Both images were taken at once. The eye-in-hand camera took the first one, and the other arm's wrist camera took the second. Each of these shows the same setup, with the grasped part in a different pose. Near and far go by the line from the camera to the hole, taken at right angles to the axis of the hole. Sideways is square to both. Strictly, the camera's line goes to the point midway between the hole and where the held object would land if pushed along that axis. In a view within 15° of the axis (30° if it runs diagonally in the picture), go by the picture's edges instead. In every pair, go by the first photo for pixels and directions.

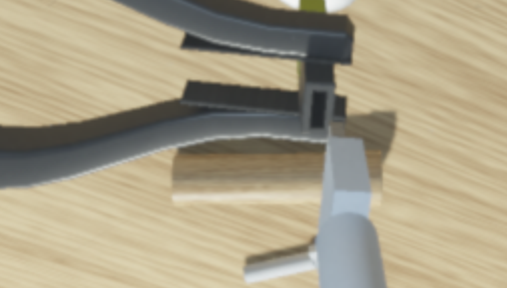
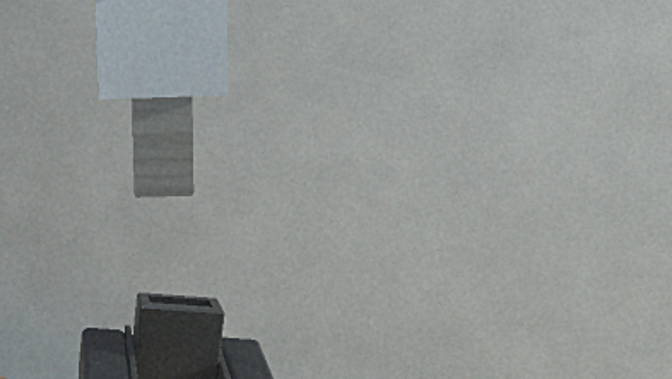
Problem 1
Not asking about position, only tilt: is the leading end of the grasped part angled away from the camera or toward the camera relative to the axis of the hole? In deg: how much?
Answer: Away, 6.7 degrees
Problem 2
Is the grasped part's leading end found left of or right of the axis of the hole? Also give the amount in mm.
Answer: Right, 2 mm
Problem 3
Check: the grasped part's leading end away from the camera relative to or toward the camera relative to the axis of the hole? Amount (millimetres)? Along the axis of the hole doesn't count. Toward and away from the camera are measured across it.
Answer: Toward, 4 mm
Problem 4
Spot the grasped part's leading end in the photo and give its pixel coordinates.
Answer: (333, 141)

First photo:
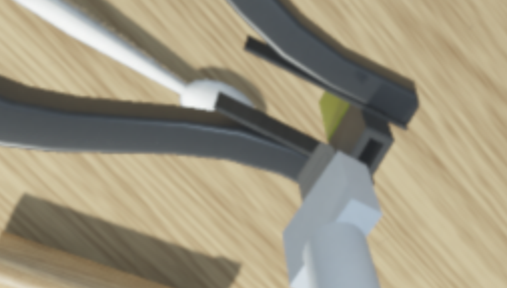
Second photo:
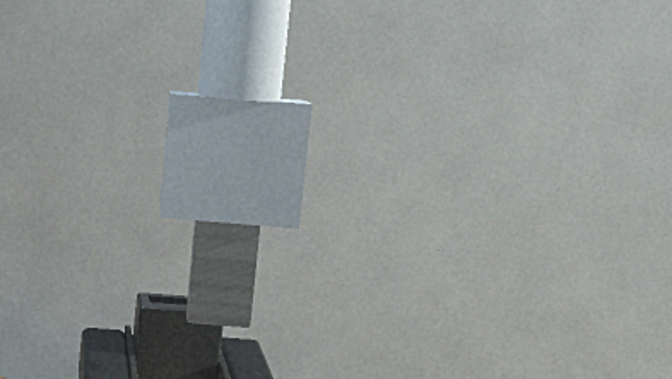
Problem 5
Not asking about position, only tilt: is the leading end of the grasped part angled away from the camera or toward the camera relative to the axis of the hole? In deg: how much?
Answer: Away, 0.1 degrees
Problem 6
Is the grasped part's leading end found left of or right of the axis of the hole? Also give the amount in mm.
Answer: Left, 10 mm
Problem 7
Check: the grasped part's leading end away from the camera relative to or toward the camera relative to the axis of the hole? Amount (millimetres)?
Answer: Toward, 2 mm
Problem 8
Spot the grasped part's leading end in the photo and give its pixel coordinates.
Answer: (314, 161)

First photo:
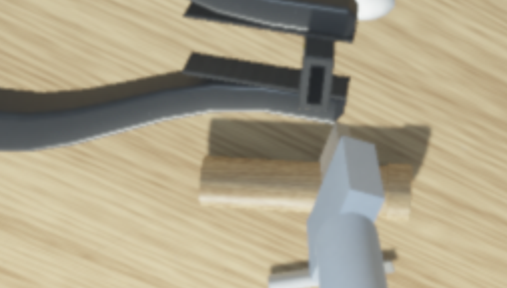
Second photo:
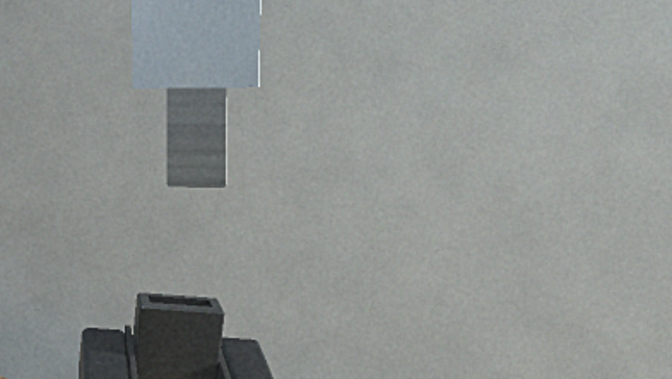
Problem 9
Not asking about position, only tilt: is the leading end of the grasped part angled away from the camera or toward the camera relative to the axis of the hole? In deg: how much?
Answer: Away, 5.2 degrees
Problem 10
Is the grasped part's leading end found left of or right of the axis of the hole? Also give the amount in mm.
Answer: Right, 4 mm
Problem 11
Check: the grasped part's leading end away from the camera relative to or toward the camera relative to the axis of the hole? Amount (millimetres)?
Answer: Away, 2 mm
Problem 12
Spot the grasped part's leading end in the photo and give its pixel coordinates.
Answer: (333, 141)

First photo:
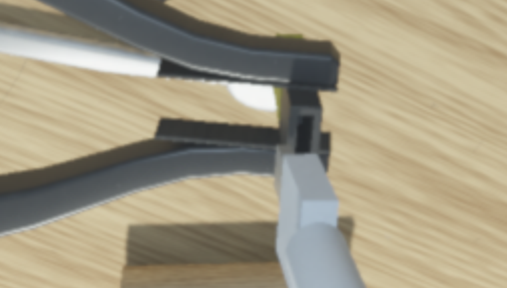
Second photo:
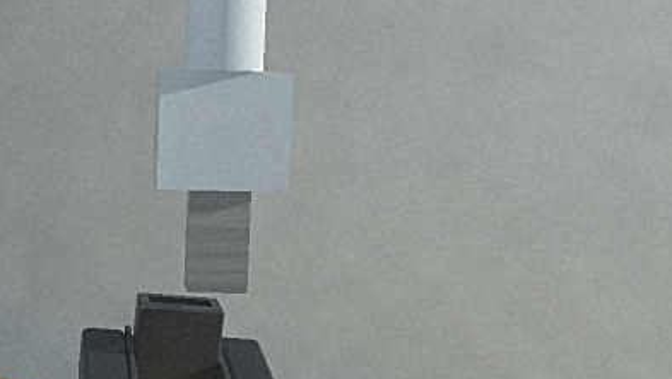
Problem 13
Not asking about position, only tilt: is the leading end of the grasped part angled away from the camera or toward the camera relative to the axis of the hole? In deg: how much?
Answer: Away, 1.9 degrees
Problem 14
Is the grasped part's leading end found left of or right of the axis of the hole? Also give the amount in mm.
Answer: Left, 5 mm
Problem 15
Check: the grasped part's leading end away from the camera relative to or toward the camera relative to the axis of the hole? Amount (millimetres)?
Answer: Away, 3 mm
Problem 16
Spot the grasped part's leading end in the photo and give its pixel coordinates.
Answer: (281, 164)

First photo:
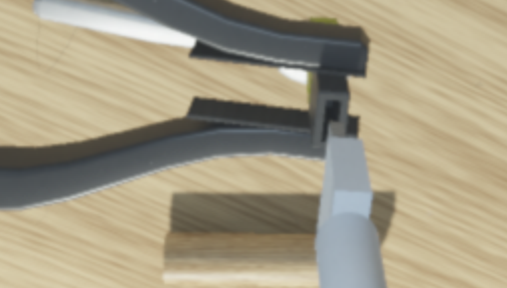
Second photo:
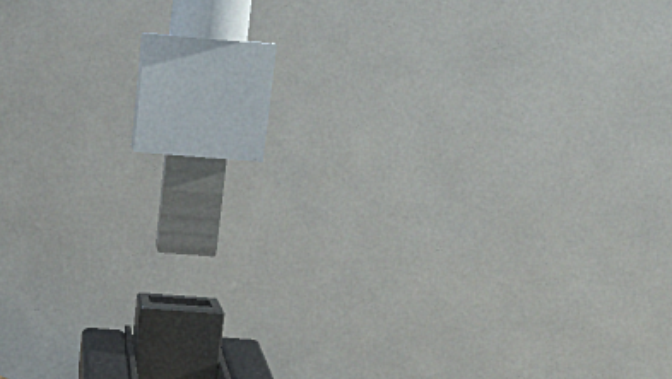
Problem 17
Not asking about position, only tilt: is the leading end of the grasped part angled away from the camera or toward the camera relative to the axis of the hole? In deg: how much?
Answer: 0.0 degrees
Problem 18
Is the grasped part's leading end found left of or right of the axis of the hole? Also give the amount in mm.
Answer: 0 mm
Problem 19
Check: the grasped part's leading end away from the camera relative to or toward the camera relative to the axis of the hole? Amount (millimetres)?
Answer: 0 mm
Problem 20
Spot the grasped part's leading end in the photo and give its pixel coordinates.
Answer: (333, 141)

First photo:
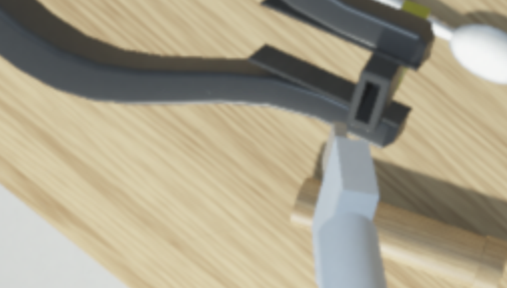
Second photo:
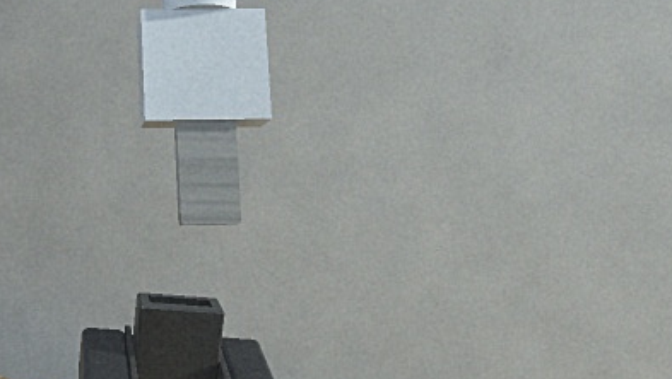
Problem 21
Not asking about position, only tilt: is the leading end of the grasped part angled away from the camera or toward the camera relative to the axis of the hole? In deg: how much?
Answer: Away, 9.5 degrees
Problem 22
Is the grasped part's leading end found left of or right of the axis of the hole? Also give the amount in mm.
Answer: Left, 2 mm
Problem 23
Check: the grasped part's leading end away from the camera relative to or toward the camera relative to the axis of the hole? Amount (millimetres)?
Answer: Away, 3 mm
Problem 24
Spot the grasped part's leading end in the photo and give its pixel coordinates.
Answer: (333, 141)
